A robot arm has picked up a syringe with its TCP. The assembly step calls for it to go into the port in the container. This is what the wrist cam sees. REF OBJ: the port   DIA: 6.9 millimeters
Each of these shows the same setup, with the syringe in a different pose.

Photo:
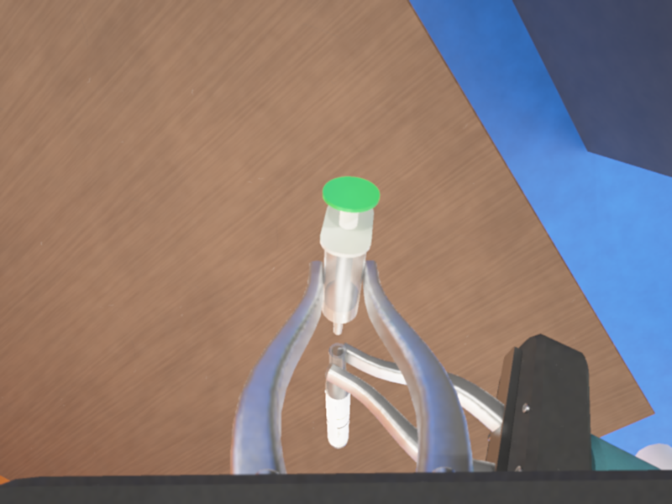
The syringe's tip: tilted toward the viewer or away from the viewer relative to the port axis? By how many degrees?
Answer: away, 0.2°
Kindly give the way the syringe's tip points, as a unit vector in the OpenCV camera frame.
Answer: [-0.05, 0.72, 0.69]
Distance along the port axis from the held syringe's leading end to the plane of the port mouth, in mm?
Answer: 19.4 mm

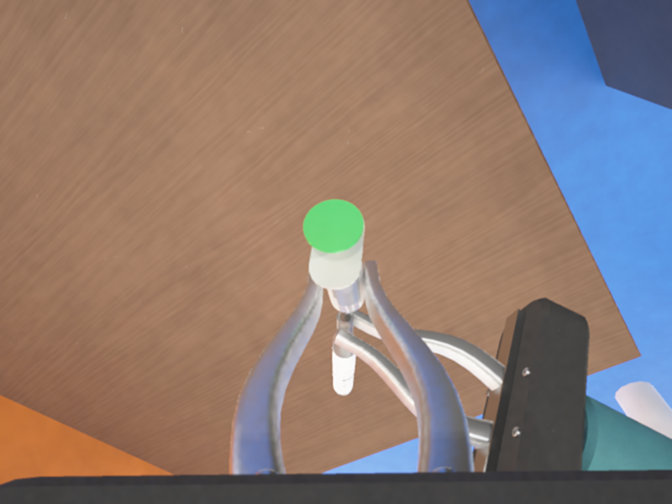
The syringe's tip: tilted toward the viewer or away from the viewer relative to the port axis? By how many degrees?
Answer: away, 9.2°
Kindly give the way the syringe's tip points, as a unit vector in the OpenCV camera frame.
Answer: [0.10, 0.46, 0.88]
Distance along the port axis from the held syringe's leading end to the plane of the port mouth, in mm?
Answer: 9.7 mm

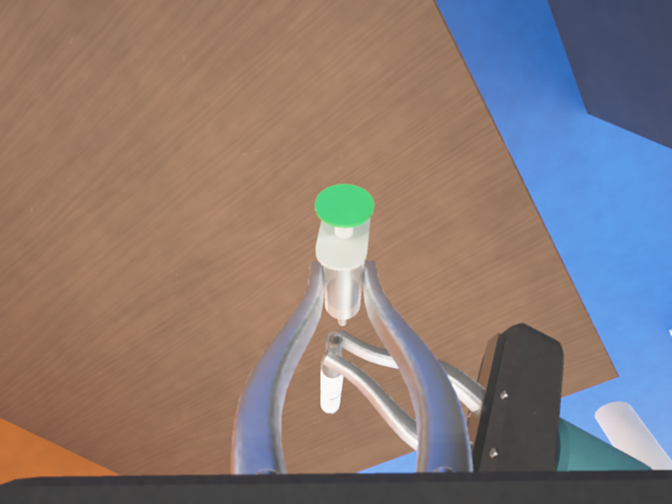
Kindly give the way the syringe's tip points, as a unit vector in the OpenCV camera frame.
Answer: [0.00, 0.63, 0.78]
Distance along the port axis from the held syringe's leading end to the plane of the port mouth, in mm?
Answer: 26.4 mm
